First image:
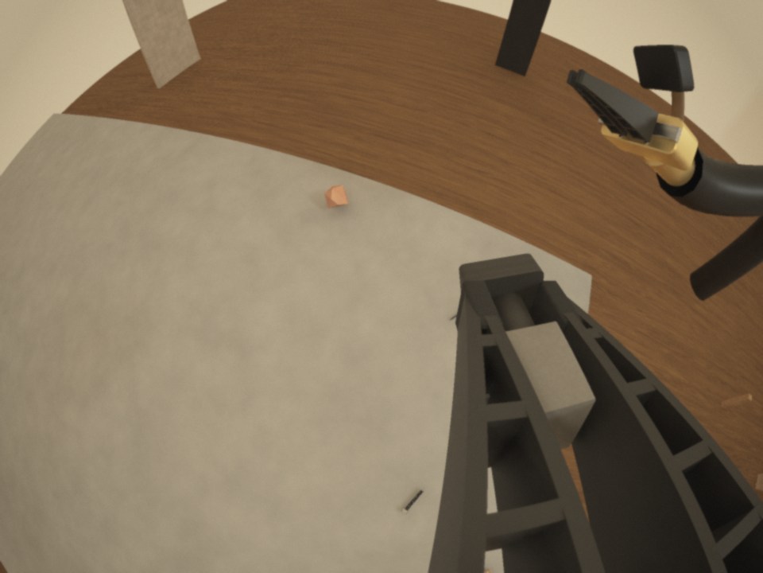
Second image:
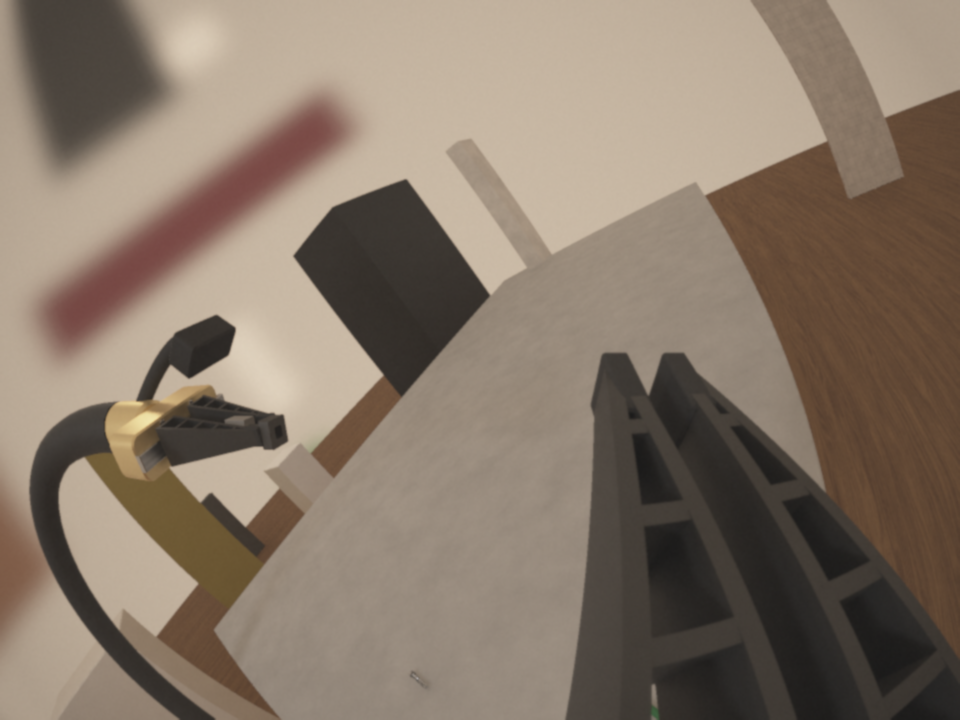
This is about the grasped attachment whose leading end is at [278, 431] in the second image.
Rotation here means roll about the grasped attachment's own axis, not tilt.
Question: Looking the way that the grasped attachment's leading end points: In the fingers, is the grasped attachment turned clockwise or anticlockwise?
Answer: Anticlockwise
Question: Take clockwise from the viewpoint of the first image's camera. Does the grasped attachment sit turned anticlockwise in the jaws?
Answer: Yes
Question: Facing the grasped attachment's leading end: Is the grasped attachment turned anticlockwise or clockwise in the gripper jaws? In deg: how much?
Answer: Clockwise, 12.3°
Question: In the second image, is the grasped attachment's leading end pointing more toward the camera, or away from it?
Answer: Toward
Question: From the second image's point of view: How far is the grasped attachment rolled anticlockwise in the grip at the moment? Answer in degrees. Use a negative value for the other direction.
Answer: -12.3
